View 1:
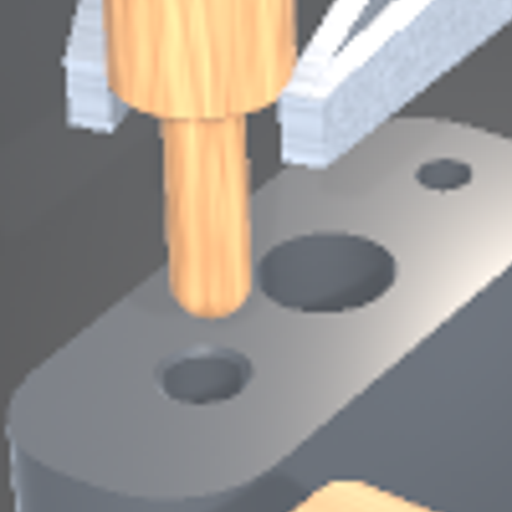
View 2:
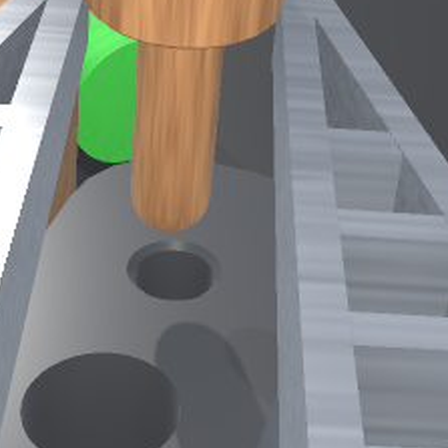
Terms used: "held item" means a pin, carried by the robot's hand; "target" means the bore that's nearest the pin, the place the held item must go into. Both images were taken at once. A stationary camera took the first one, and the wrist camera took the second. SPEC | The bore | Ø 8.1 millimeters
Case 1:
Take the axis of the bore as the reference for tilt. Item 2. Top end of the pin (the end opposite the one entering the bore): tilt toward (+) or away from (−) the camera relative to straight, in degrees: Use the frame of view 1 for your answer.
-3°

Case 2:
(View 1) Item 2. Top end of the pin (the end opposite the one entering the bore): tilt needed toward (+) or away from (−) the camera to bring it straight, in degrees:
3°

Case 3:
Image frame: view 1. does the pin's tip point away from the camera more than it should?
no

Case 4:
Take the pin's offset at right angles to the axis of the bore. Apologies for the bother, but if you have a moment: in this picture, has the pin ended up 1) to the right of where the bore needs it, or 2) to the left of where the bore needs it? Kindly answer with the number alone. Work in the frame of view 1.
1

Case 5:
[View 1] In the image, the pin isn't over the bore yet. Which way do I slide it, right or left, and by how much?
Left, 1 mm

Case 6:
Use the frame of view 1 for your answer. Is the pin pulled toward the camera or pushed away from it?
pushed

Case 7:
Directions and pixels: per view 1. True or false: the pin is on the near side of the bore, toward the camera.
False

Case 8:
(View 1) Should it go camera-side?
Yes.
